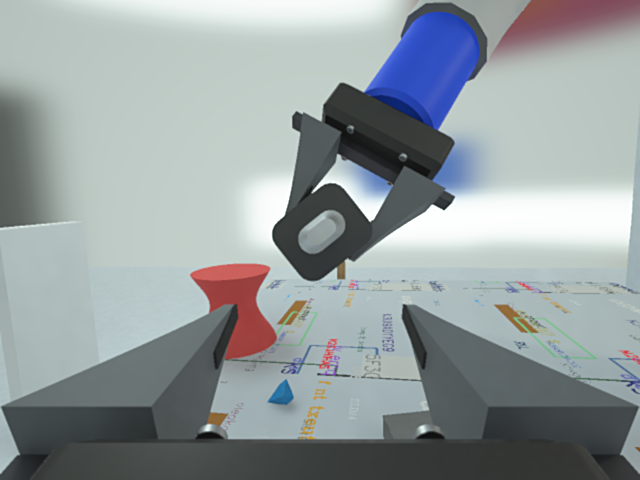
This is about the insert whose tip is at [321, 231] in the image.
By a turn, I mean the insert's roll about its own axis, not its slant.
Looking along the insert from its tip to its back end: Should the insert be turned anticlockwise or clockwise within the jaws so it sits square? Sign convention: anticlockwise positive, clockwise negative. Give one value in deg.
21
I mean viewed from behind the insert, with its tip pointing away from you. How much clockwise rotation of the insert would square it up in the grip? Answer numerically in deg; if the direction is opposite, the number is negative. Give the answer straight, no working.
21
